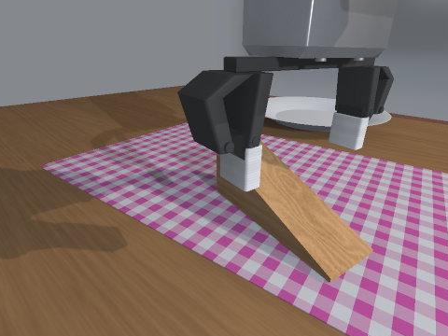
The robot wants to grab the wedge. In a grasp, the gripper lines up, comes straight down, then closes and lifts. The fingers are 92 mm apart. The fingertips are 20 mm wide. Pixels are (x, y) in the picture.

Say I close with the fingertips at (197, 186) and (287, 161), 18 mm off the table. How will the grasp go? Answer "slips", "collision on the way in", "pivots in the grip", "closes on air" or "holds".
holds
